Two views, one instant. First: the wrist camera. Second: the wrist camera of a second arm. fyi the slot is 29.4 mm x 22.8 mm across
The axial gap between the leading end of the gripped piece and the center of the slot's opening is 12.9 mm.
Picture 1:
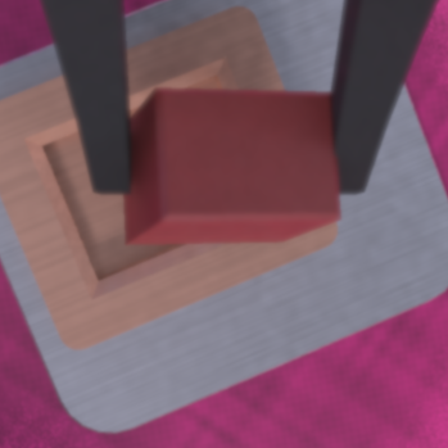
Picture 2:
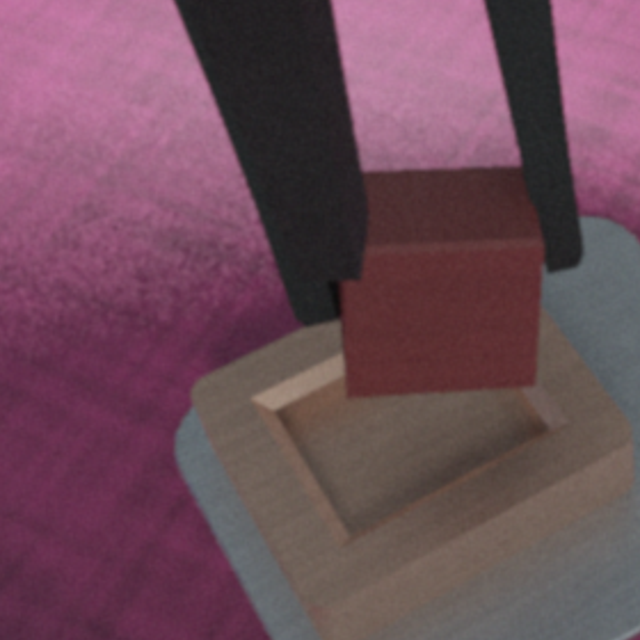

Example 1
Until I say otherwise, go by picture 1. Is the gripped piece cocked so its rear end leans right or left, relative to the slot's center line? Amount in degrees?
Right, 9°

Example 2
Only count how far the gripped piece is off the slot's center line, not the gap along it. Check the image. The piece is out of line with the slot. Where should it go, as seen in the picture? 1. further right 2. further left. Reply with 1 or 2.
2

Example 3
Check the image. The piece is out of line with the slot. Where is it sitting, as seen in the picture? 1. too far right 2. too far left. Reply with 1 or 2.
1
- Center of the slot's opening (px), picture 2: (408, 411)
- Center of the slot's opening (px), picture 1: (158, 178)
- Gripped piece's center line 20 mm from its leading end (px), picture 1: (243, 158)

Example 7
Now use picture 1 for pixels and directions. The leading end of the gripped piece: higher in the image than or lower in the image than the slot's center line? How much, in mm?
Lower, 1 mm

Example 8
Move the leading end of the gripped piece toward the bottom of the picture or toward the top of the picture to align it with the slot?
Up
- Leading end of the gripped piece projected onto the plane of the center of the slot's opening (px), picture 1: (191, 183)
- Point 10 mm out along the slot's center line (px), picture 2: (398, 368)
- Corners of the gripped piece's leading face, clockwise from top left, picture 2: (345, 320), (512, 311), (528, 387), (352, 398)
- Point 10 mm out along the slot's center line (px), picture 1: (164, 181)
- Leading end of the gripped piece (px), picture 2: (435, 353)
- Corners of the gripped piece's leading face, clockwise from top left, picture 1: (125, 135), (268, 137), (275, 237), (129, 240)

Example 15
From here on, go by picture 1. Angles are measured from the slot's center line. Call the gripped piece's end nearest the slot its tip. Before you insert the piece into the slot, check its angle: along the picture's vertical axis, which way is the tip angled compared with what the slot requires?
Down

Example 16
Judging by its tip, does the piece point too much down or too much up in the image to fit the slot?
down

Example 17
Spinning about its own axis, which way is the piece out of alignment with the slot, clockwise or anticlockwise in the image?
It's out clockwise.
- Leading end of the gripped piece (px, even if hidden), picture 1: (201, 187)
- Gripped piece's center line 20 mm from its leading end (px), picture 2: (437, 225)
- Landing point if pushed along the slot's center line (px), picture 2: (447, 410)
